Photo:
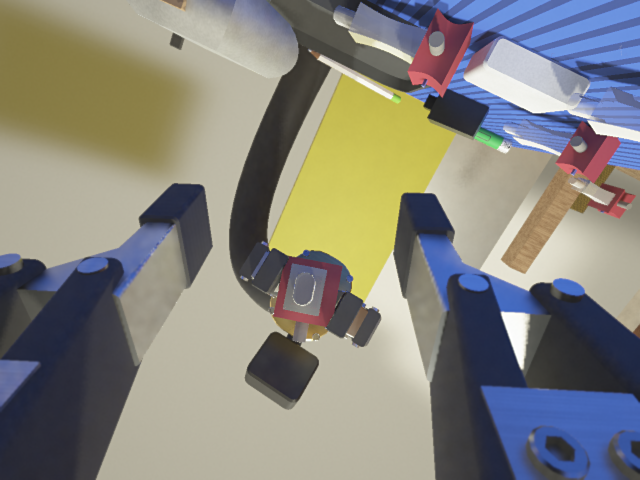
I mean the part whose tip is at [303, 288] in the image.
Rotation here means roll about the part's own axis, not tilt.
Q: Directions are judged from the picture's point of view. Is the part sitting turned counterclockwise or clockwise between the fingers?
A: Counterclockwise

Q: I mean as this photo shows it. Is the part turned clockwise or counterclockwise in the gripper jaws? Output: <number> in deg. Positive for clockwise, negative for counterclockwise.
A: -20

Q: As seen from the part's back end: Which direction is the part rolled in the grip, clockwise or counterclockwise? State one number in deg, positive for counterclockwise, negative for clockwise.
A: -20

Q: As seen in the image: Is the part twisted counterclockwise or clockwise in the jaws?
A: Counterclockwise
